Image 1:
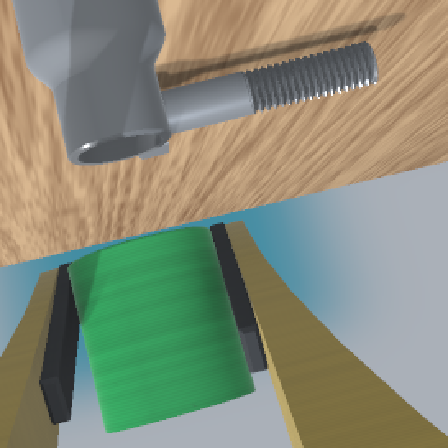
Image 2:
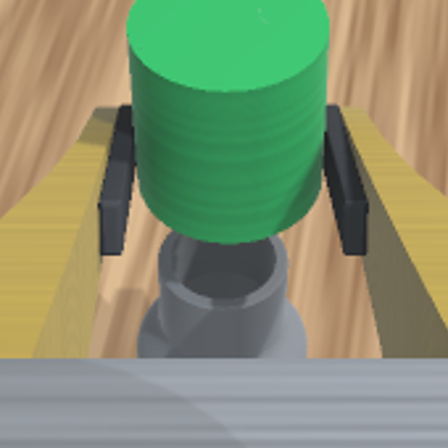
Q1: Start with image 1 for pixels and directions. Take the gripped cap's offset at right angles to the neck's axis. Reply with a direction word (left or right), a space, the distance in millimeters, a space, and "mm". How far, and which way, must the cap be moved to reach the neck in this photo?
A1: right 1 mm
